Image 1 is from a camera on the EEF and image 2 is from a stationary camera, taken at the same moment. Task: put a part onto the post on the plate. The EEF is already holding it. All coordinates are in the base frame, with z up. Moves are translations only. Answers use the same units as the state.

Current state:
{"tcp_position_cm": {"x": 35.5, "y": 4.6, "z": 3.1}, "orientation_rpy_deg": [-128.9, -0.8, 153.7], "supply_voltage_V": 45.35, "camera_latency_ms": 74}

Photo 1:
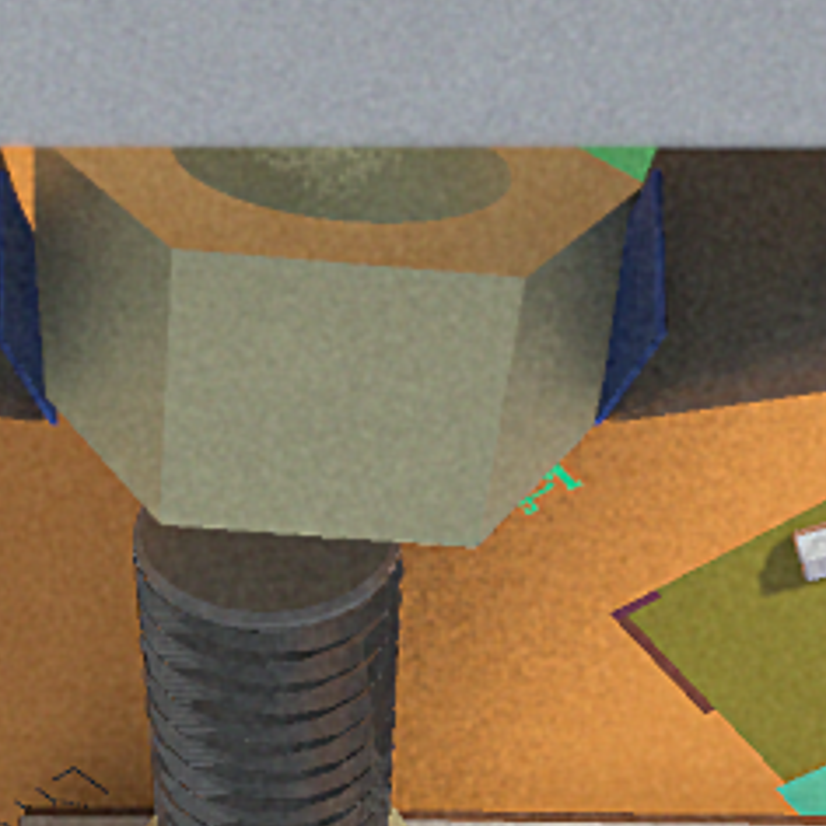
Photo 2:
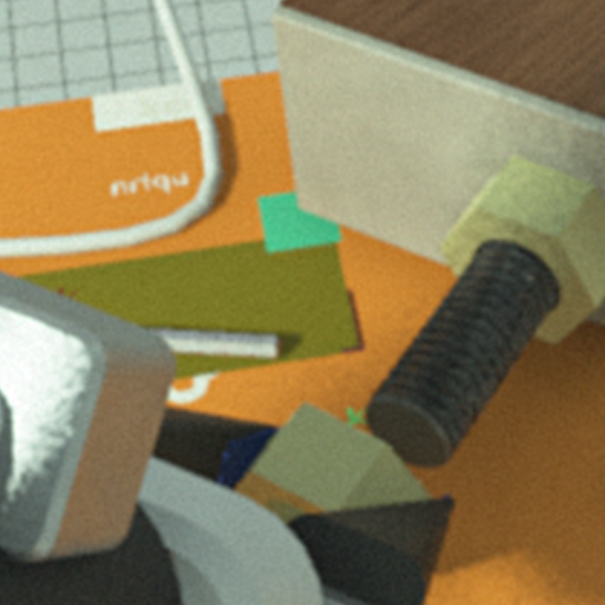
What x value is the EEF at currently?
35.5
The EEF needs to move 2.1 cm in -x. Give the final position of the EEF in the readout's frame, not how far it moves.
{"x": 33.4, "y": 4.6, "z": 3.1}
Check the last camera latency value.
74 ms
